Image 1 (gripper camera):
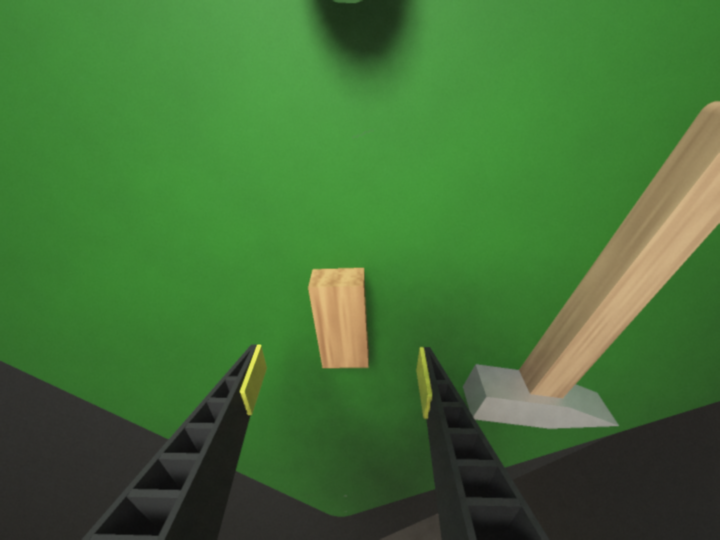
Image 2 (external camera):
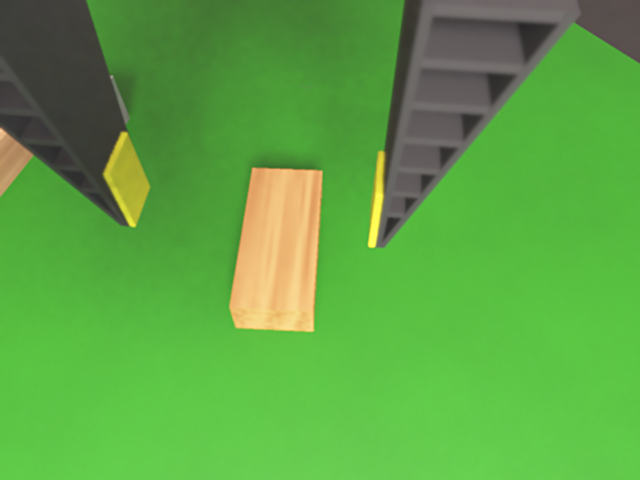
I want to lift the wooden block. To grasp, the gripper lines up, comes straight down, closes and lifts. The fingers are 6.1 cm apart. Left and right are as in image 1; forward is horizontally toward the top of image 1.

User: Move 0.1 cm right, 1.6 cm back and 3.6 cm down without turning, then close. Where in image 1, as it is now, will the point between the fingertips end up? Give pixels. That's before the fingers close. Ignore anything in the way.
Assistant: (347, 323)

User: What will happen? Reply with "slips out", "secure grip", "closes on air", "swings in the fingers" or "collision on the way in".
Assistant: secure grip
